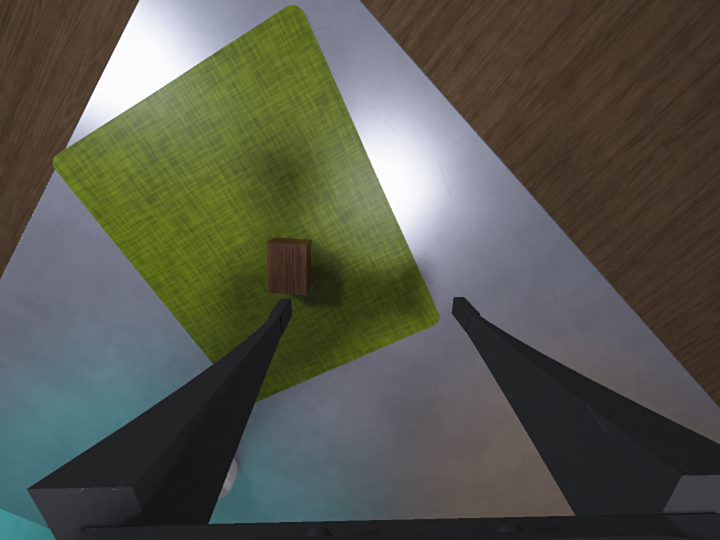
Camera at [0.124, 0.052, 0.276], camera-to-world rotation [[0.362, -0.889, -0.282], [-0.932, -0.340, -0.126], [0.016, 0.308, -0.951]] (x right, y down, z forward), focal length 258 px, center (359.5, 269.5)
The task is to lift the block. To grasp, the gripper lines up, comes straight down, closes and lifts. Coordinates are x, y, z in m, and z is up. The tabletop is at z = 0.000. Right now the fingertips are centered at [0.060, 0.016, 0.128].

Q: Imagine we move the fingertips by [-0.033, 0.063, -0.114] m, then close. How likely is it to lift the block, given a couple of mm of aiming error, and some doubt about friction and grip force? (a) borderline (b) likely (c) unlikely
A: b

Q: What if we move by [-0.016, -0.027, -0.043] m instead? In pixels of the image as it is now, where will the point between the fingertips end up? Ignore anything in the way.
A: [391, 310]

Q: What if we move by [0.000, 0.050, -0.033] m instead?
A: [307, 264]

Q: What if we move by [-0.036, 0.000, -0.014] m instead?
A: [352, 340]

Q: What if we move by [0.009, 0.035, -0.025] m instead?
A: [328, 264]
